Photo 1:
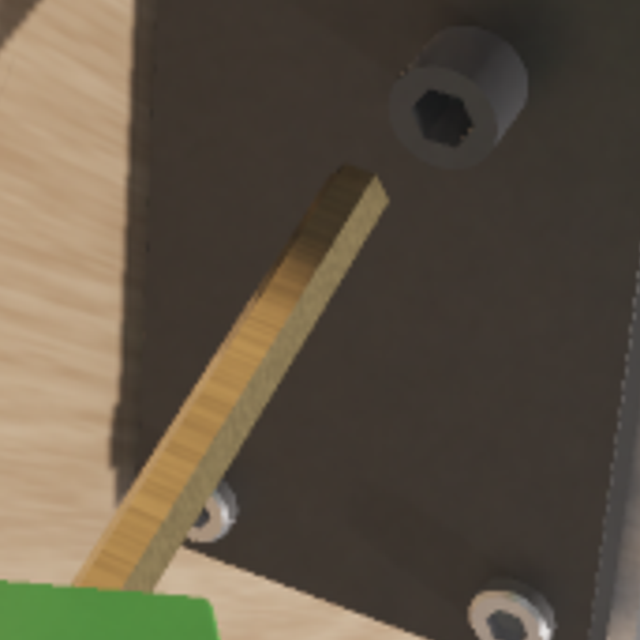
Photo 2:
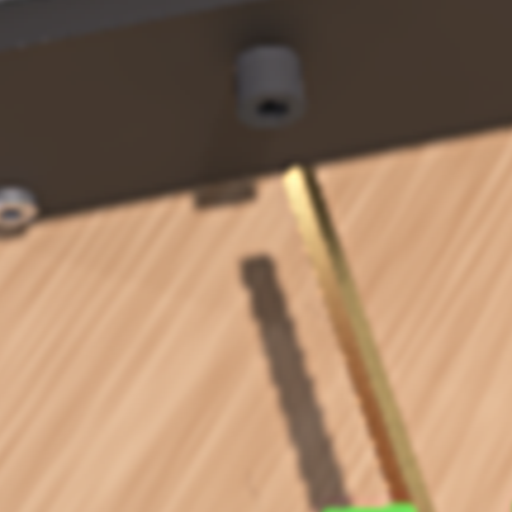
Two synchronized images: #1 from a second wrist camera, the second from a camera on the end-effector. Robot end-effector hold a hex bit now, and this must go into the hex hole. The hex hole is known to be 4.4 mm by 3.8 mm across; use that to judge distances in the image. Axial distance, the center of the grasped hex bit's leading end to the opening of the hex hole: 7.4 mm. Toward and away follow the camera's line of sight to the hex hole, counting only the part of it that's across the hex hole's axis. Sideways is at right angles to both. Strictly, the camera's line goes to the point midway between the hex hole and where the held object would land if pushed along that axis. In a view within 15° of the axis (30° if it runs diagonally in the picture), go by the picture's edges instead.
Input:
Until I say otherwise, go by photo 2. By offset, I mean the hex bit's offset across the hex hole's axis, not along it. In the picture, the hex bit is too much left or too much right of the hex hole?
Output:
Too much right
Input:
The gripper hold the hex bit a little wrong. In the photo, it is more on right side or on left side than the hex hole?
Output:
Right side
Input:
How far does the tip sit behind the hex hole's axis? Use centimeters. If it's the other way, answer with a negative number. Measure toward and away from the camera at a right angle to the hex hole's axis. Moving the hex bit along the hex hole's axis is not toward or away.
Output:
+0.23
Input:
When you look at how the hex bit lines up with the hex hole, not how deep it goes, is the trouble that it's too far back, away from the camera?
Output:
Yes
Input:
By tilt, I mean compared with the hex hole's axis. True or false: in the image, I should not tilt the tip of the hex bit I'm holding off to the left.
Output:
True
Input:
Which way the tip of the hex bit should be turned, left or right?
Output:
It should be turned to the right.
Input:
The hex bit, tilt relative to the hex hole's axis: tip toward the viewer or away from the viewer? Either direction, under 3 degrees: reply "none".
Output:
none
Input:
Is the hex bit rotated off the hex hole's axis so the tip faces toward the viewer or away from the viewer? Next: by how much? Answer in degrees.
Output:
Away, 1.4 degrees
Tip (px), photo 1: [359, 186]
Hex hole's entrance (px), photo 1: [442, 118]
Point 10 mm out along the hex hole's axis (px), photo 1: [384, 193]
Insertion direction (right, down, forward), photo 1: [0.50, -0.37, 0.78]
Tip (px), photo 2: [299, 176]
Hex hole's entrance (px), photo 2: [271, 110]
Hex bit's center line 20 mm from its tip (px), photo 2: [354, 336]
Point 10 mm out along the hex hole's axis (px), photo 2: [280, 189]
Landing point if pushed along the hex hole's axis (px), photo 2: [292, 118]
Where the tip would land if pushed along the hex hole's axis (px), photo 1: [402, 131]
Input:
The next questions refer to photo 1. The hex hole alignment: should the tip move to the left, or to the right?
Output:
Right
